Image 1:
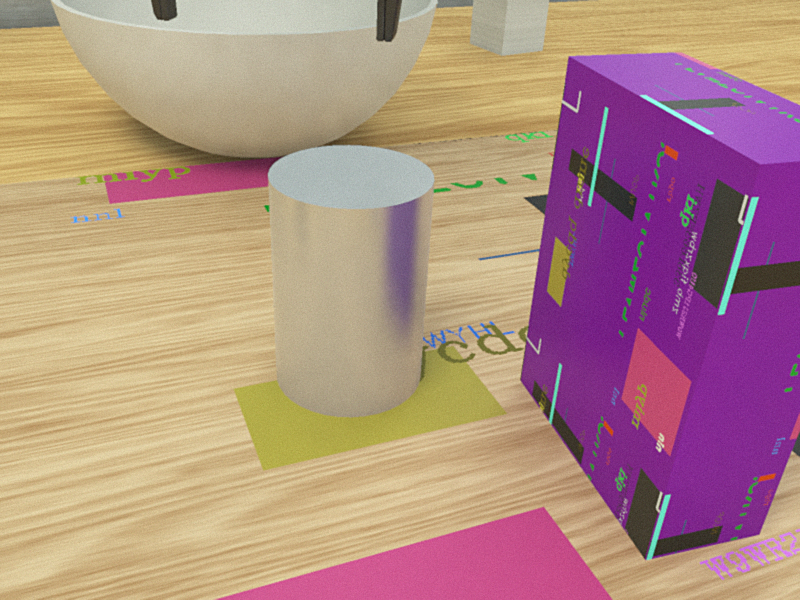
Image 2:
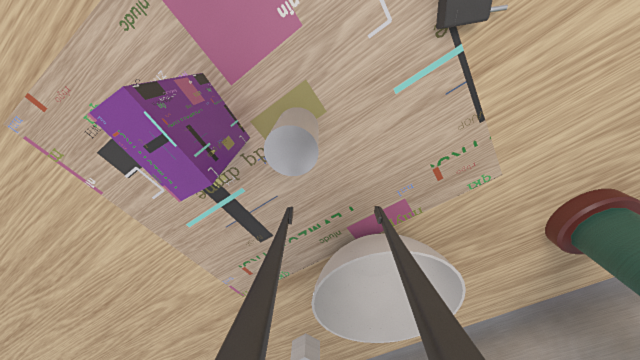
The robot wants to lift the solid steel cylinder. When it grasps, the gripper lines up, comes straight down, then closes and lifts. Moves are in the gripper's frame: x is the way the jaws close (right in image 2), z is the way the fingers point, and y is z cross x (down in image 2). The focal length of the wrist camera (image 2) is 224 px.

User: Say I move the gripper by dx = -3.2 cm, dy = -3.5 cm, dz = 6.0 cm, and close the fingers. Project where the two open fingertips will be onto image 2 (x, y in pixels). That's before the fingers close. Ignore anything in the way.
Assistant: (262, 138) and (328, 137)

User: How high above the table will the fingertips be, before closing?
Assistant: 2.7 cm

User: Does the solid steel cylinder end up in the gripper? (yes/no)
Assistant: yes
